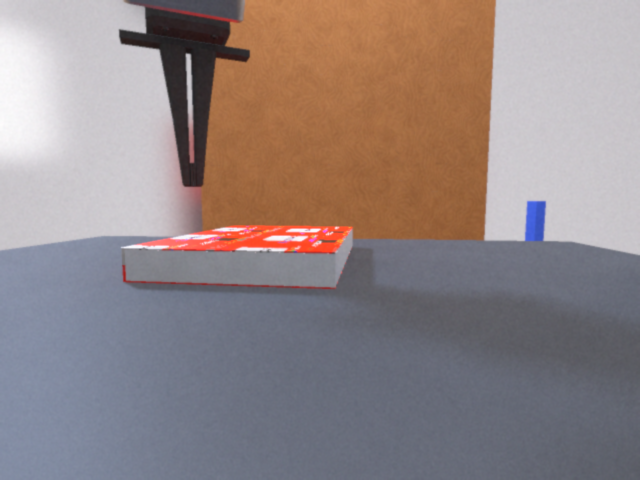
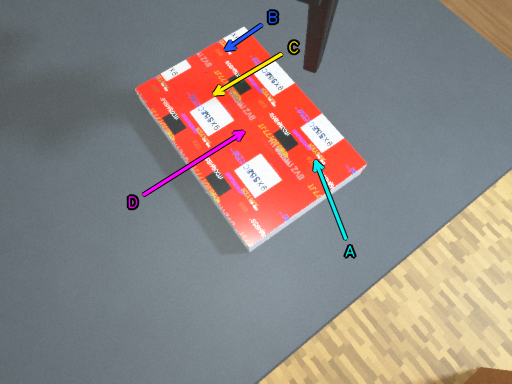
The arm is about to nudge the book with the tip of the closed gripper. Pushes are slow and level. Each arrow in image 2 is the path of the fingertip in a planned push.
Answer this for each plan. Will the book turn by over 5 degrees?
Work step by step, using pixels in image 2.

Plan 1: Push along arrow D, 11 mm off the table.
Center of mass: (246, 130)
Path: (144, 194) to (242, 132)
The line of the push goes through the center of mass.
That leaves almost no lever to turn it.
Answer: No.
